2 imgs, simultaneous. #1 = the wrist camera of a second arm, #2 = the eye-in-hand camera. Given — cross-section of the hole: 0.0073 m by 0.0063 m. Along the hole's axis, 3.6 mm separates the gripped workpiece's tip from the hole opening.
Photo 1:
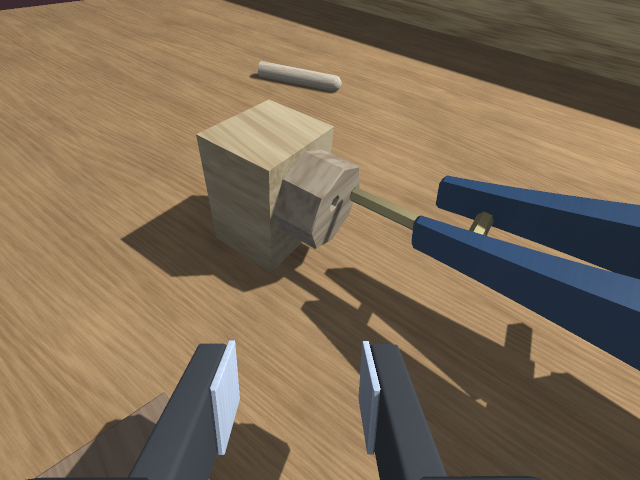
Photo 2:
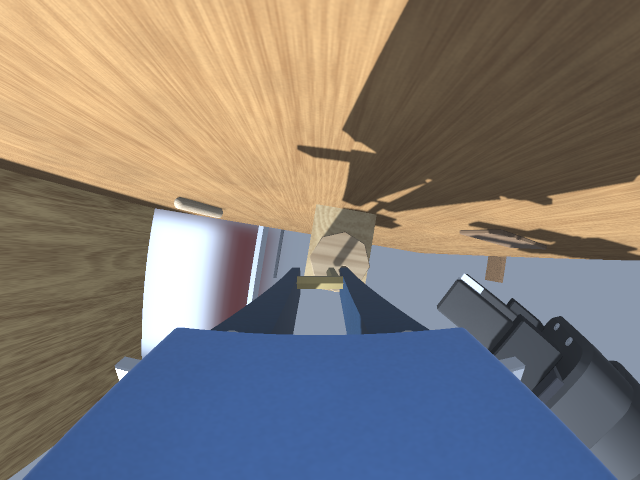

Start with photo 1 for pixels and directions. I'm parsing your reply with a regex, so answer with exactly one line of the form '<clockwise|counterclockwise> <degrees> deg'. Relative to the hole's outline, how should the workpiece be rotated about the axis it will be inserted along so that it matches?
clockwise 10 deg
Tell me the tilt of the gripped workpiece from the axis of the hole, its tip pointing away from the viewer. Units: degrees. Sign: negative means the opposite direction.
1
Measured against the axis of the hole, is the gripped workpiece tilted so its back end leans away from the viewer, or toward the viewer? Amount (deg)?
toward, 1°
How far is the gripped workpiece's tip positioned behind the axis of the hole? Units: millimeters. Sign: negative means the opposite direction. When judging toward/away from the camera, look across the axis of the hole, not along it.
5
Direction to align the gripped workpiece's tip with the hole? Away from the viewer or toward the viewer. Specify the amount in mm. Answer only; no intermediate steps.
toward, 5 mm
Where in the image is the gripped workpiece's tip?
(352, 193)
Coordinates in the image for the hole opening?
(334, 203)
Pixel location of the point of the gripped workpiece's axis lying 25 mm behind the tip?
(405, 218)
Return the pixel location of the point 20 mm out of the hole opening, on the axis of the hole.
(376, 224)
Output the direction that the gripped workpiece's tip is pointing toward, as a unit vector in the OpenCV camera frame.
[-0.83, -0.45, 0.34]
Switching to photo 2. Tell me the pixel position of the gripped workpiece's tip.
(331, 272)
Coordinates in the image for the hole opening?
(344, 270)
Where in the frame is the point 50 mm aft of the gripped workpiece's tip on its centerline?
(335, 281)
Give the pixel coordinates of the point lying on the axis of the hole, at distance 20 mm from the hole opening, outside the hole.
(346, 273)
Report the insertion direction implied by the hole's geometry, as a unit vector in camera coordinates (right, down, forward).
[0.00, 0.03, 1.00]
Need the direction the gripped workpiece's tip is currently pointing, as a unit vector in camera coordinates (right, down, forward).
[0.00, 0.02, 1.00]
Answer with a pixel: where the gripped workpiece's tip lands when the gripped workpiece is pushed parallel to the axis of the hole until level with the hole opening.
(331, 271)
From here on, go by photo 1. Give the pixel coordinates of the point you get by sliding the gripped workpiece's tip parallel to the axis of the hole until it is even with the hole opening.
(345, 190)
